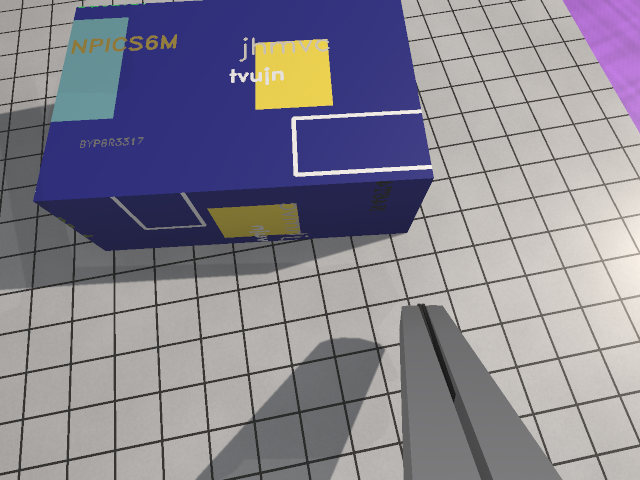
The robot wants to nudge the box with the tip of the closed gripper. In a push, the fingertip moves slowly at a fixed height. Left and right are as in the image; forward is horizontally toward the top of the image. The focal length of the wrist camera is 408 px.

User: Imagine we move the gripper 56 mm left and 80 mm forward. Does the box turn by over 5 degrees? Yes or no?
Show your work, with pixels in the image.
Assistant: The push goes from (419, 314) to (252, 104).
In the image, it goes mostly up.
The center of mass is at (248, 124). Projected to the push's height, it's at (250, 133).
The push's line passes right of the center of mass.
Pushing up, right of the center of mass, turns it counterclockwise.
Answer: Yes

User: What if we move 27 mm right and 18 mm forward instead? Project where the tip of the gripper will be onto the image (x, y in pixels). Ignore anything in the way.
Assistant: (497, 257)

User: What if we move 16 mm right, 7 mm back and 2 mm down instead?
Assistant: (472, 337)
